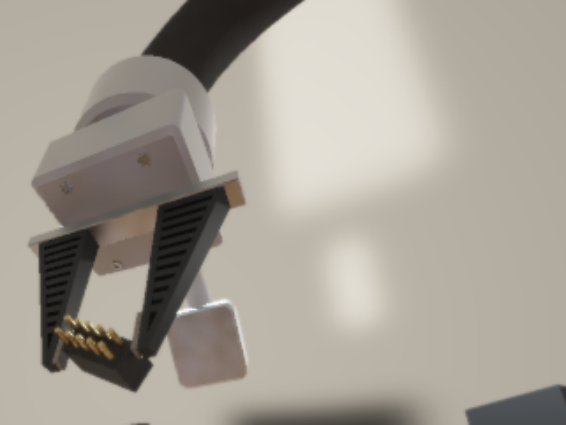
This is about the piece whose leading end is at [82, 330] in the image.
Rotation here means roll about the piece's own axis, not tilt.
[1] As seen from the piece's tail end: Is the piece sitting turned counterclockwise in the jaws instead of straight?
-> Yes
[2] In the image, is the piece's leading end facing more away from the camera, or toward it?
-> Toward
